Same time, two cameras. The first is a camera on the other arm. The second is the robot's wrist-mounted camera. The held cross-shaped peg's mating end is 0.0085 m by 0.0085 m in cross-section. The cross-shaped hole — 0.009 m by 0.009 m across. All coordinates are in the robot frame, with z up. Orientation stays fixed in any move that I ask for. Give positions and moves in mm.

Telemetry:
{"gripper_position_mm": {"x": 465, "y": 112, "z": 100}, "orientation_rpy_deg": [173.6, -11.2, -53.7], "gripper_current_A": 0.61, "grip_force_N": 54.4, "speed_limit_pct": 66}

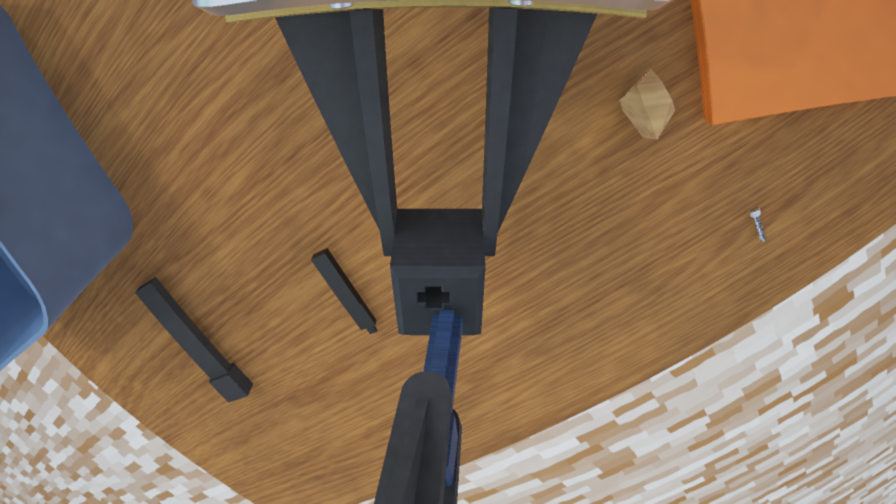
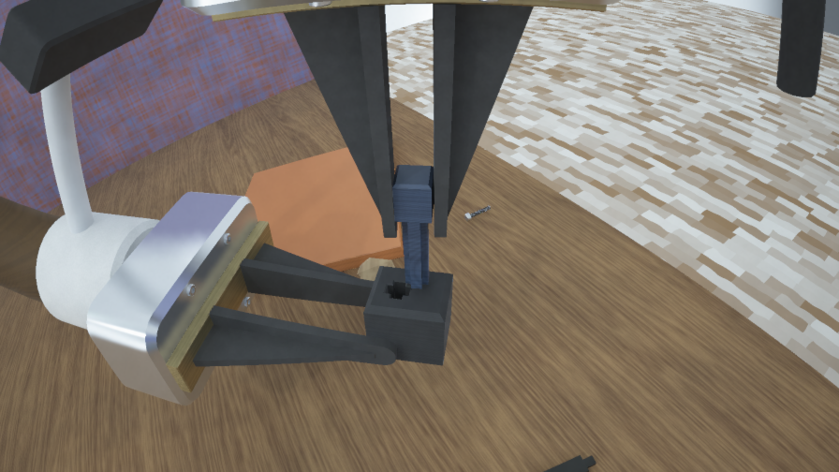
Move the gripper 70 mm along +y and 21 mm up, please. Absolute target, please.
{"x": 465, "y": 182, "z": 121}

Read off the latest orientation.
[173.6, -11.2, -53.7]
